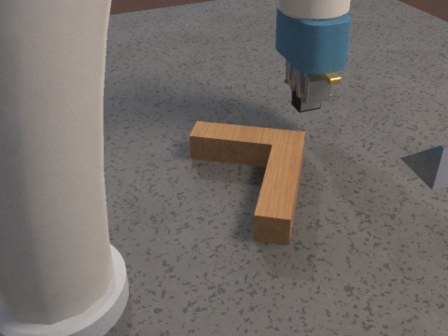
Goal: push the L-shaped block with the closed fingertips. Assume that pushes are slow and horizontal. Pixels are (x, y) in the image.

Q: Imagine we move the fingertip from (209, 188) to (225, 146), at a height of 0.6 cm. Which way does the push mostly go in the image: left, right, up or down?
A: up

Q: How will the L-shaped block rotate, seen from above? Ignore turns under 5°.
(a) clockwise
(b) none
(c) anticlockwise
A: a
